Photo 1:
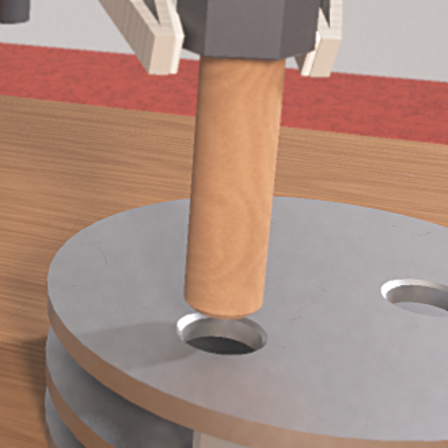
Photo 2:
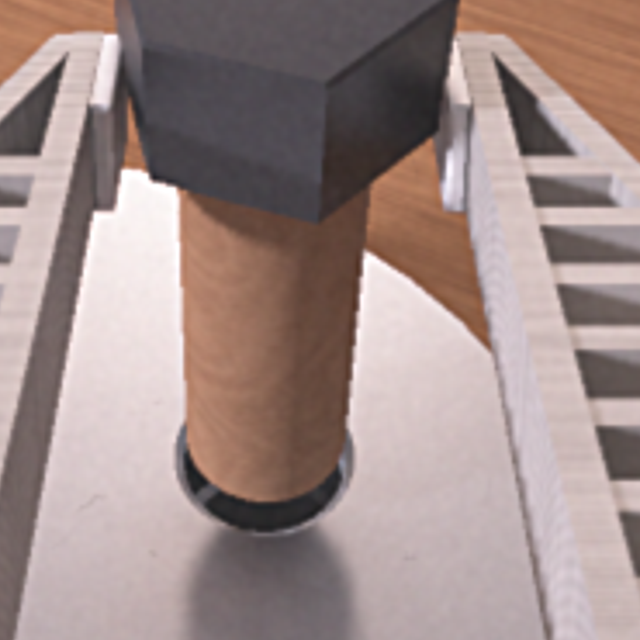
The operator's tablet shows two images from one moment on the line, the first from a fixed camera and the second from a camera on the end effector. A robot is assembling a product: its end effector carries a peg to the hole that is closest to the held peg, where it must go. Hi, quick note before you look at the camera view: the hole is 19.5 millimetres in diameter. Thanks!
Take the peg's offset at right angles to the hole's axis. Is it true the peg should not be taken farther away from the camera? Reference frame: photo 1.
Yes
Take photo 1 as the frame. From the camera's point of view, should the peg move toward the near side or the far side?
Toward the near side.
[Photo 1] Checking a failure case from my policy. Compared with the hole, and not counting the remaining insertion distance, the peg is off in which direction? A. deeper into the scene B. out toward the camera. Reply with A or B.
A
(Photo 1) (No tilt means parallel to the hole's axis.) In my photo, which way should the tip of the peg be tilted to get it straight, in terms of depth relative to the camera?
Away from the camera
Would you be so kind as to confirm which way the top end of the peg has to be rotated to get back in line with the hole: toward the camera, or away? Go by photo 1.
Toward
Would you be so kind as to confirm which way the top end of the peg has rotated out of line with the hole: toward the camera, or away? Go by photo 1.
Away
